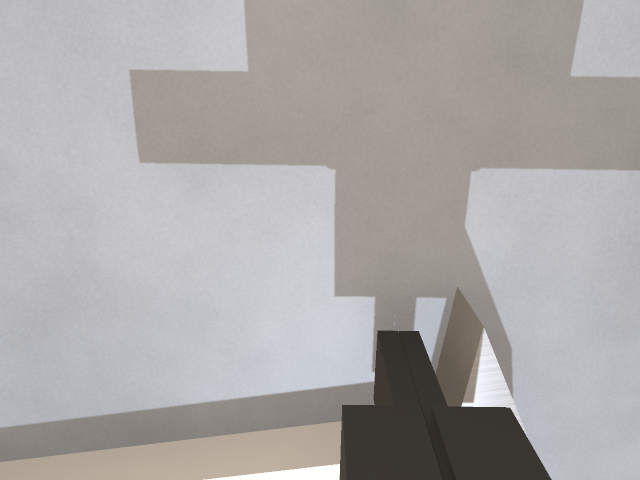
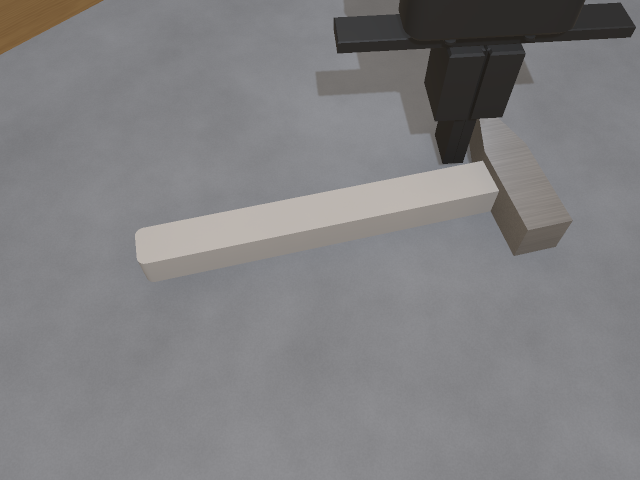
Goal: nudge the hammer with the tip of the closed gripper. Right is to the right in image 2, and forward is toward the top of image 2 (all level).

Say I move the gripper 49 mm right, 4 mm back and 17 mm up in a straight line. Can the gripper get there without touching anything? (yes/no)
no
